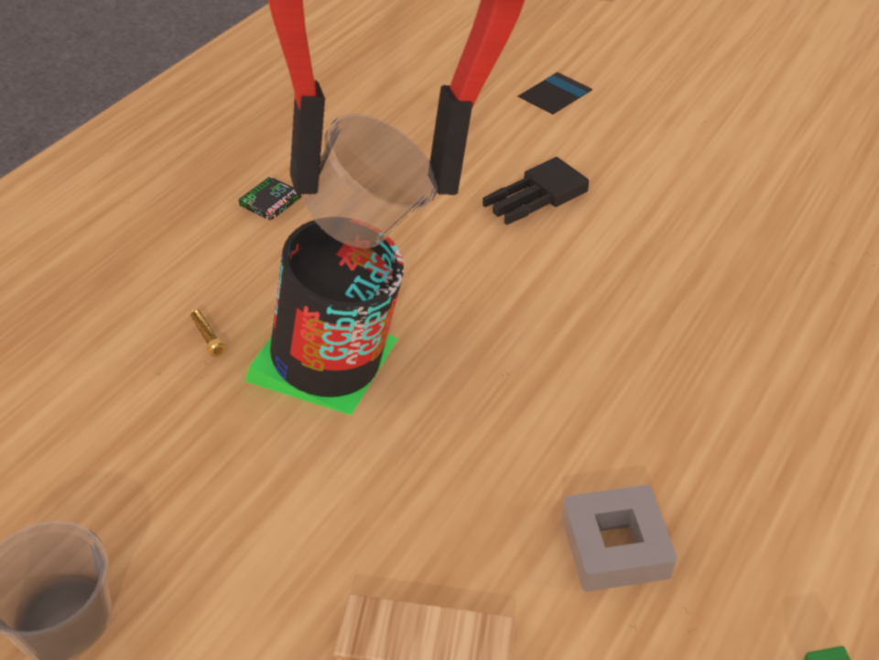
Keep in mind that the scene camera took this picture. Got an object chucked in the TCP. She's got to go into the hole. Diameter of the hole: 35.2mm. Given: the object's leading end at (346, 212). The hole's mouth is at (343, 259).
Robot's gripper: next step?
Tilt the object's tail end 20° left and 5° to the near side, pivoting on its leading end. Move the object 4 mm to the far side. Then guide it straight in.

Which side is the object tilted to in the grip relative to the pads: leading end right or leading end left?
left
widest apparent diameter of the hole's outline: 111 px
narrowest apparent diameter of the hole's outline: 80 px
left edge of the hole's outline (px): (289, 249)
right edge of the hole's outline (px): (397, 270)
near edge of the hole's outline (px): (336, 300)
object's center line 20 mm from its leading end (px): (379, 166)
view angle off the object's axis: 53°
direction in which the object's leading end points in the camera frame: [-0.53, 0.58, 0.62]
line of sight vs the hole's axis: 43°
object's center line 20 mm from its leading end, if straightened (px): (356, 161)
